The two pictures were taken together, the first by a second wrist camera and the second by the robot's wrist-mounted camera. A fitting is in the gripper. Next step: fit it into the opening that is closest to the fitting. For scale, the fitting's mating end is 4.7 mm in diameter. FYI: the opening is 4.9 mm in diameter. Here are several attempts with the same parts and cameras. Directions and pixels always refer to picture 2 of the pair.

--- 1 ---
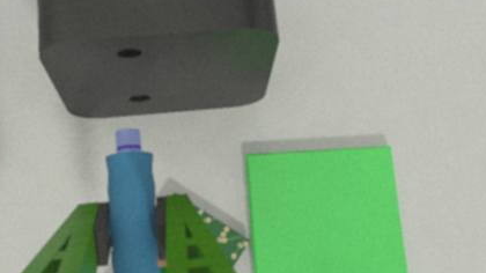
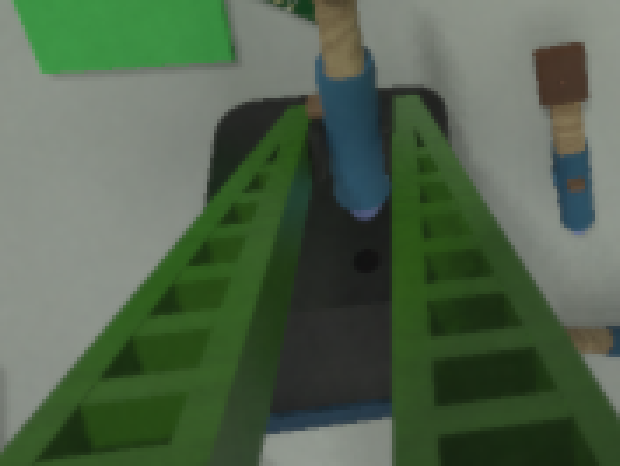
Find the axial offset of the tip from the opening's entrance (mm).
15.9

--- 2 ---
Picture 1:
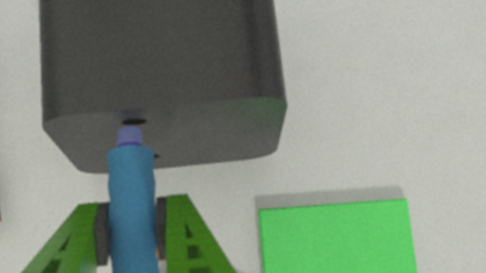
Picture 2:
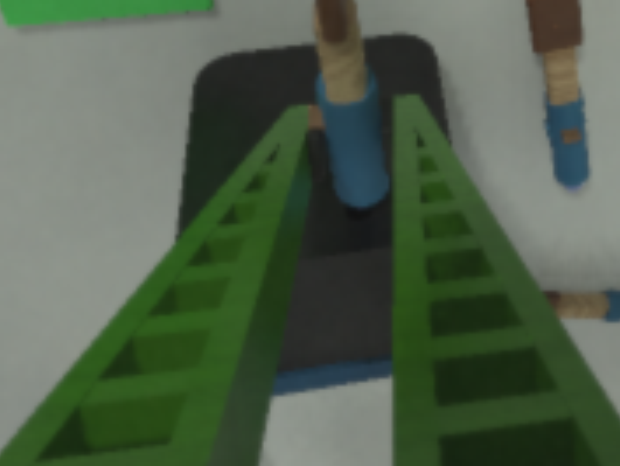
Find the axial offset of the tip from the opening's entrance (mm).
1.4
